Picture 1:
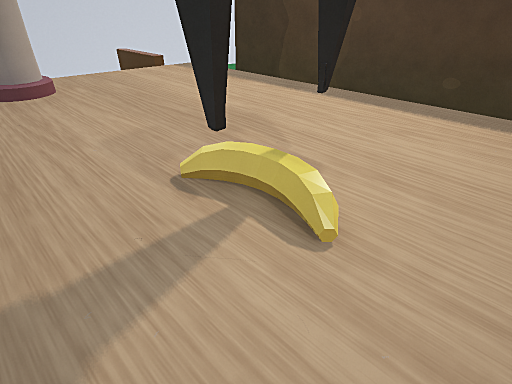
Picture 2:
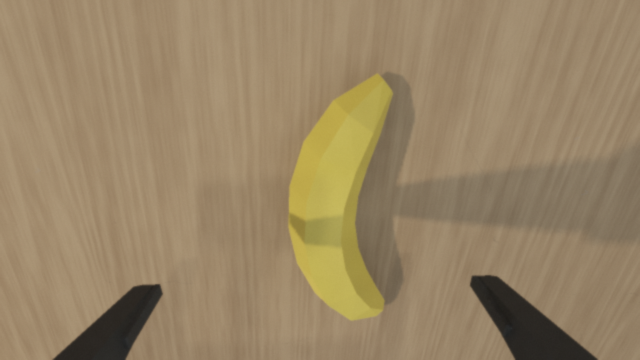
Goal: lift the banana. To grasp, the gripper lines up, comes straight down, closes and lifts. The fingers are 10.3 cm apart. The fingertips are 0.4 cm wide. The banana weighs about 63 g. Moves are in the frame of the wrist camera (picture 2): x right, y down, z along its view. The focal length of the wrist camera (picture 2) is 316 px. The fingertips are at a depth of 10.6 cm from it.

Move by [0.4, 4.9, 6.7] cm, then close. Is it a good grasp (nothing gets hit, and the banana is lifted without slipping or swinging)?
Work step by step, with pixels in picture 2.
Open fingertips: [231, 336] and [419, 331]
Their height above the table: 1.7 cm
Way in: clear.
Between the pads: nothing. They close 0.9 cm to the side of it.
Answer: No

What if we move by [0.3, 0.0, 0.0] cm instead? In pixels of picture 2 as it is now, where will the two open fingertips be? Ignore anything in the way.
[171, 288] and [479, 279]
